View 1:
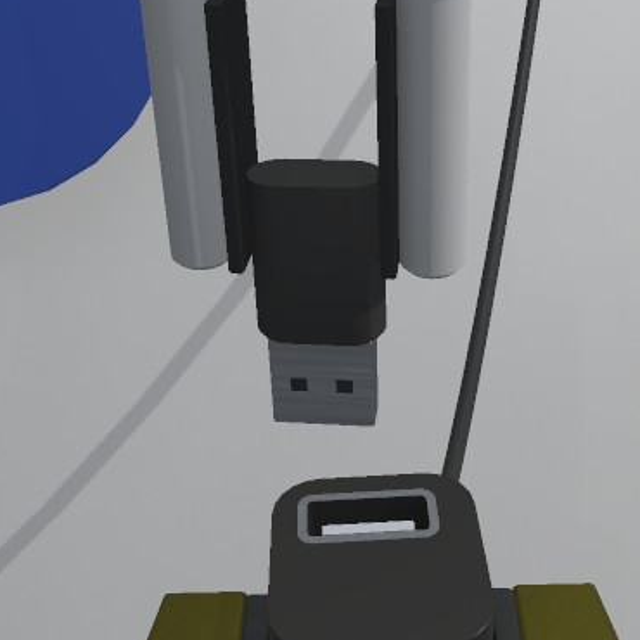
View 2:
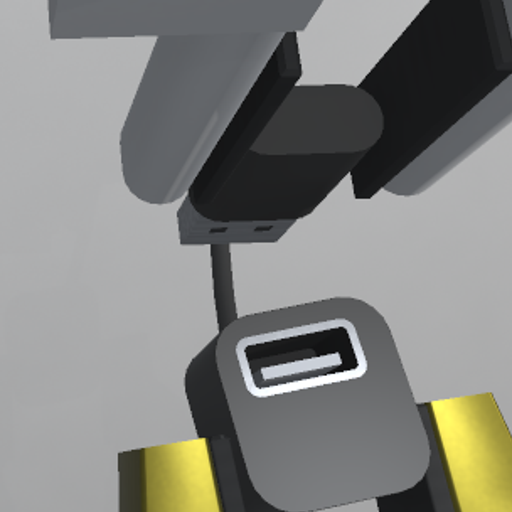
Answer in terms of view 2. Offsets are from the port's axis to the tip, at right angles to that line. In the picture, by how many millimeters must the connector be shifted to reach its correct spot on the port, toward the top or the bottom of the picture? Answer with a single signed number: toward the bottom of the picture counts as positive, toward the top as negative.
+16.2 mm

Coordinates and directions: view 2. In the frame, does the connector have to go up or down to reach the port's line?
It has to go down in the frame.

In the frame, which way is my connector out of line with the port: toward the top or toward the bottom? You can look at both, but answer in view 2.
top

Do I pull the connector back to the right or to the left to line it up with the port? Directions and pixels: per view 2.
right

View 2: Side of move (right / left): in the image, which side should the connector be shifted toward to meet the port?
Right

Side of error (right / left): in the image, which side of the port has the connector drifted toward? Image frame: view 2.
Left

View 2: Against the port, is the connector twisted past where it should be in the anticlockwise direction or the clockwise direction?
clockwise

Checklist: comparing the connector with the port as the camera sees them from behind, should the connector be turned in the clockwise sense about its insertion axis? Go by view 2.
No

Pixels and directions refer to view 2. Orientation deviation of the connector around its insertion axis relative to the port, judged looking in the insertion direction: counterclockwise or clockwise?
clockwise
